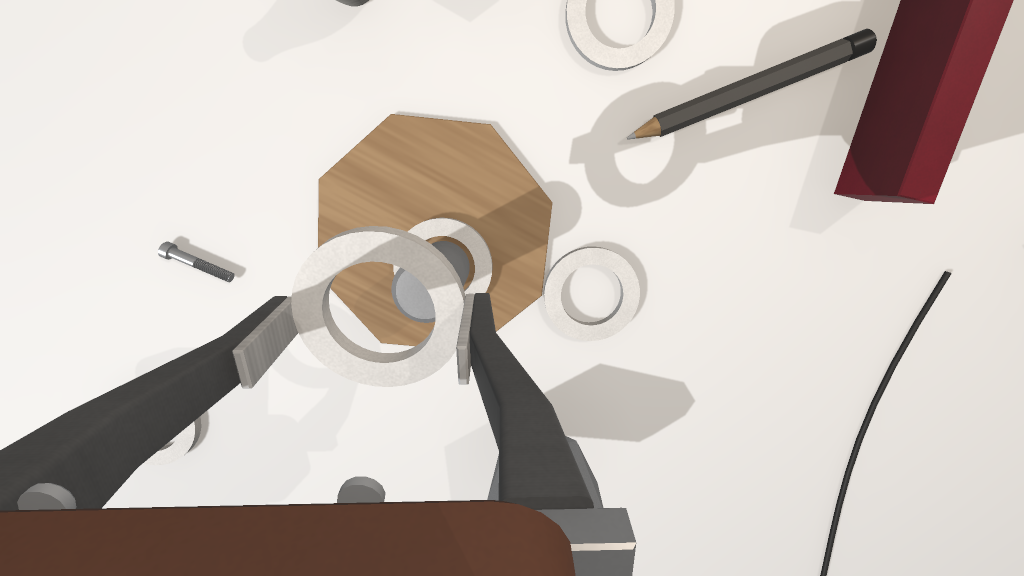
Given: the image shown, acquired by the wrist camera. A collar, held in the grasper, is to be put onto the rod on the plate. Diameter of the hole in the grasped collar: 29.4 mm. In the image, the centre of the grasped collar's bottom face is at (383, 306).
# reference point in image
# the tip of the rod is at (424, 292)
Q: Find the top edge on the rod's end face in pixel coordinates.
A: (422, 264)
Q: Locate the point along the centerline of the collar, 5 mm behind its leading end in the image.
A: (379, 314)
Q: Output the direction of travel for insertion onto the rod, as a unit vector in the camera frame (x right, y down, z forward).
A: [-0.01, -0.21, 0.98]
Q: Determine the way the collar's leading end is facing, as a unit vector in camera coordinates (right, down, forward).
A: [-0.02, -0.39, 0.92]
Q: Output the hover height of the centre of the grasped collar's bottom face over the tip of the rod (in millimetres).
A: 39.6 mm
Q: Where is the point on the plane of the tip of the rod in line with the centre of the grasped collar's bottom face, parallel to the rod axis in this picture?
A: (412, 278)
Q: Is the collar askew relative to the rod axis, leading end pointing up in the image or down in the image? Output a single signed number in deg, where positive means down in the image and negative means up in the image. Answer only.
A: -10
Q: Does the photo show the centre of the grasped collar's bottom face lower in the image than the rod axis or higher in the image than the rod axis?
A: Higher
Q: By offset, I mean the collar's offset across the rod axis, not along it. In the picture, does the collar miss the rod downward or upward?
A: It misses upward in the picture.
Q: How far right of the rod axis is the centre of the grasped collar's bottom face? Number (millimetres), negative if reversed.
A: -3.9
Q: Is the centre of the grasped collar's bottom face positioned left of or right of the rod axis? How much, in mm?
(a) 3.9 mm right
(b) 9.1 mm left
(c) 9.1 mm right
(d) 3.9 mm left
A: d
